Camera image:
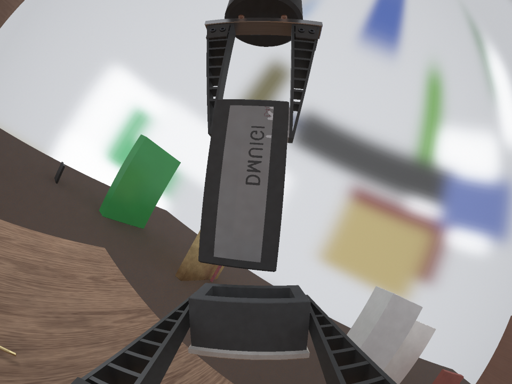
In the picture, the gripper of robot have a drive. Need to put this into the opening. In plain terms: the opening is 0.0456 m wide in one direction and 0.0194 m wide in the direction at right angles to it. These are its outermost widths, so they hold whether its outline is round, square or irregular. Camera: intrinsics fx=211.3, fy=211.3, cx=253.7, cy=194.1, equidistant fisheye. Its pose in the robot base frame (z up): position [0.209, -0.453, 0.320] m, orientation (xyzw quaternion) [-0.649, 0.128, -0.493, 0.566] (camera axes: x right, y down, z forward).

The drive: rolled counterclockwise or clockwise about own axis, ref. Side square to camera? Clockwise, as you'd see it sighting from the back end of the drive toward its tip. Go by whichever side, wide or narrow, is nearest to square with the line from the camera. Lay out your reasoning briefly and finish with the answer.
Across its tip, its midline runs from (204, 259) to (274, 268)
Square to the camera, that would run from (203, 260) to (273, 266)
So it's rolled about 8° clockwise
So: Clockwise
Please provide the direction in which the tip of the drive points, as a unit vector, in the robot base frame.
[0.29, -0.30, -0.91]
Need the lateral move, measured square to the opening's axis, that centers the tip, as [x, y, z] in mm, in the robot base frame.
[-7.0, -12.3, 3.8]
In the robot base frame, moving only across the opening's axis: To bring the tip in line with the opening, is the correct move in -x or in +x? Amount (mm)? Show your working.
Move right ≈ 6.8 mm, along [0.52, -0.71, 0.48]
Move away from the camera ≈ -13.0 mm, along [0.82, 0.58, -0.04]
x: 6.8 × 0.52 + -13.0 × 0.82 = -7.1 mm
So: 7.1 mm -x
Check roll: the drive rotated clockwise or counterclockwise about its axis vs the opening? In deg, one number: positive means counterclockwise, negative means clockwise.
-3
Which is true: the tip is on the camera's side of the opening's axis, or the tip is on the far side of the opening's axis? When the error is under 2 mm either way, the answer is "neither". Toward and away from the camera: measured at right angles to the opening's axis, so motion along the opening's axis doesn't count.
Far side
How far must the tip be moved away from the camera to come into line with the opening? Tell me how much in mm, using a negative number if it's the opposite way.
-13.0
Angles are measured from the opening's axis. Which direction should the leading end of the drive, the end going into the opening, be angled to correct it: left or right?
right
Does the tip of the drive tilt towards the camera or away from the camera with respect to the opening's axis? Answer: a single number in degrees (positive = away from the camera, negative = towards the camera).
6
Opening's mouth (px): (250, 292)
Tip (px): (238, 264)
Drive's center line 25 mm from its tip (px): (242, 223)
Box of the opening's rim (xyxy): [204, 286, 295, 297]
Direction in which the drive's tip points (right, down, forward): [-0.09, 0.99, -0.07]
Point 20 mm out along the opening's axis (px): (250, 257)
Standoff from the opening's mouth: 13.7 mm
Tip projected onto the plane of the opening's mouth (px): (238, 286)
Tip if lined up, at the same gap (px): (250, 268)
